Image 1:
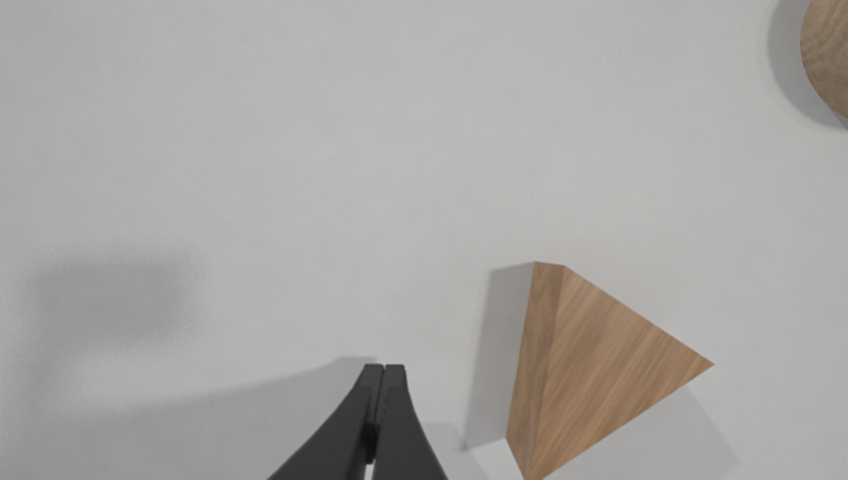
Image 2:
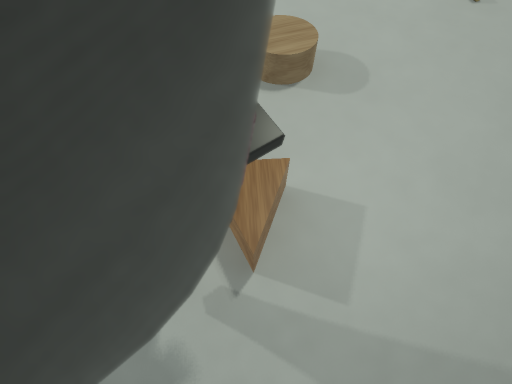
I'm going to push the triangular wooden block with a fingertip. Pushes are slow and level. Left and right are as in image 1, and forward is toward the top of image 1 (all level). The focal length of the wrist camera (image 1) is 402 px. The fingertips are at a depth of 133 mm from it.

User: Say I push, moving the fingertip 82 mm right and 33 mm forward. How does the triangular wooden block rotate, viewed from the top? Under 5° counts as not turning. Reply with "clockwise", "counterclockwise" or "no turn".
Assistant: clockwise

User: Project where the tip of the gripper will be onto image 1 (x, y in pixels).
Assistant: [628, 281]
